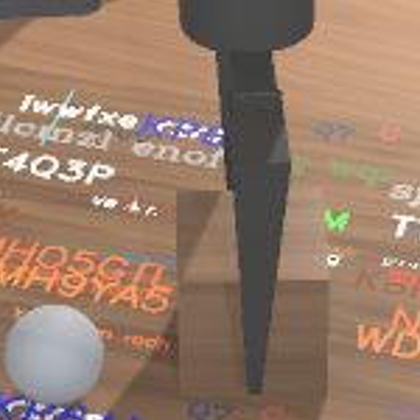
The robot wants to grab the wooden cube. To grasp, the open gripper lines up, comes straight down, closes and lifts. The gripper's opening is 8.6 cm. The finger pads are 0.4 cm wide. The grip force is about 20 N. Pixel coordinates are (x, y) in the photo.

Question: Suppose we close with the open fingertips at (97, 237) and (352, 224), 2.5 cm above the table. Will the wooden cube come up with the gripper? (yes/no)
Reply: no
